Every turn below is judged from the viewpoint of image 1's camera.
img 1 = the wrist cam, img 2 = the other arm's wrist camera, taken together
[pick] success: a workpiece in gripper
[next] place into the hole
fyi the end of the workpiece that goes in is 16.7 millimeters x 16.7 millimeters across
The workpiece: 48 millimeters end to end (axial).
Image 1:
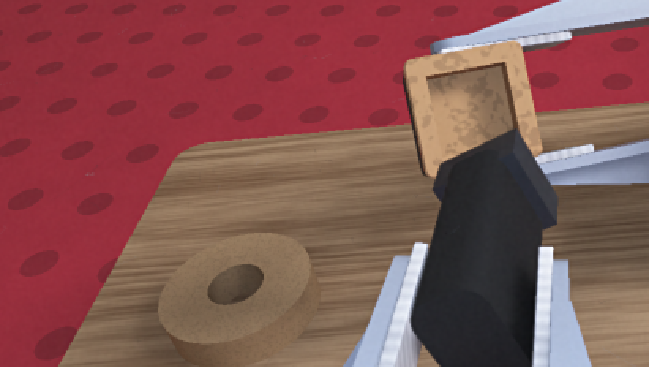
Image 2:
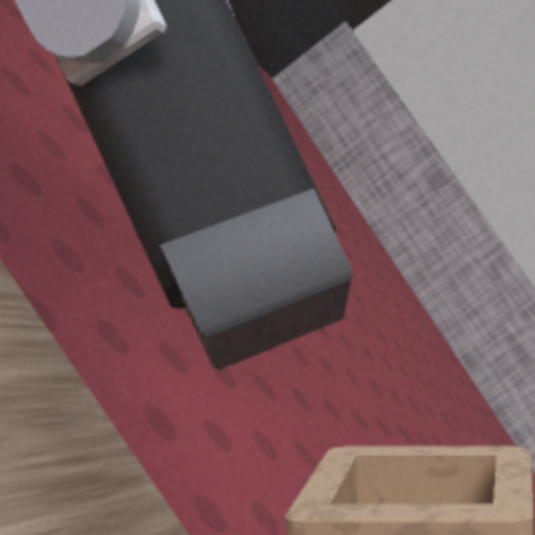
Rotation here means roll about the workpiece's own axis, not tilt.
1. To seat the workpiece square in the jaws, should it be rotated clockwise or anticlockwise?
Clockwise
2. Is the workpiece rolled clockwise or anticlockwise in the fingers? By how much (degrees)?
Anticlockwise, 29 deg
